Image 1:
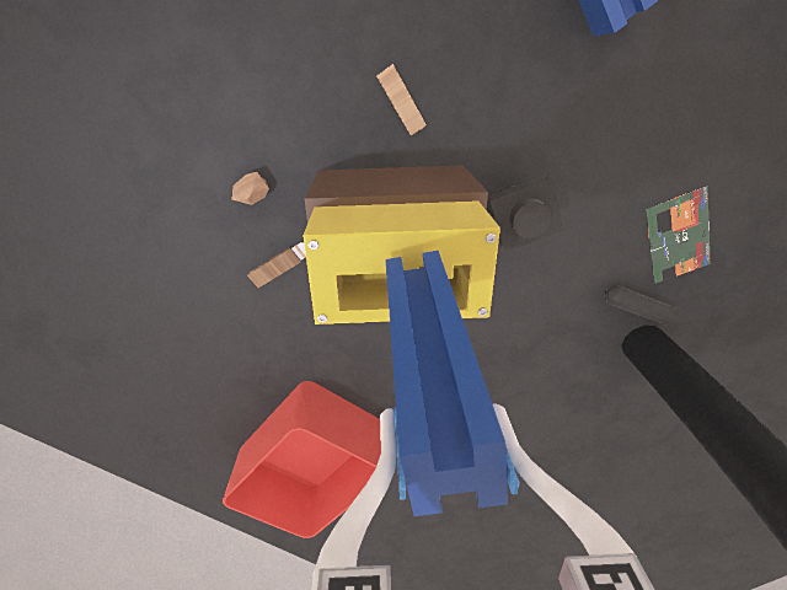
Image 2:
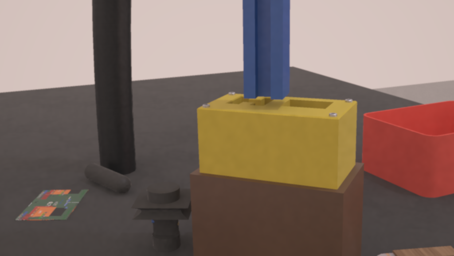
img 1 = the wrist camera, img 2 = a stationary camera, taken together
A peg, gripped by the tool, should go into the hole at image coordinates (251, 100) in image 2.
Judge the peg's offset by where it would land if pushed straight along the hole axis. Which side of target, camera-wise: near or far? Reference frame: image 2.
Near.
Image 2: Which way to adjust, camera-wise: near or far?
Far.
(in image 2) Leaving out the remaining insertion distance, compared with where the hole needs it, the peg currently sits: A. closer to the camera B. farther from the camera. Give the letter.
A
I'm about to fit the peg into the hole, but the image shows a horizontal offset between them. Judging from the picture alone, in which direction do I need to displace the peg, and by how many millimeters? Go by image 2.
Left, 12.4 mm.
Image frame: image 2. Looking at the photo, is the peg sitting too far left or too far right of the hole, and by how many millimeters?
Too far right, 12.4 mm
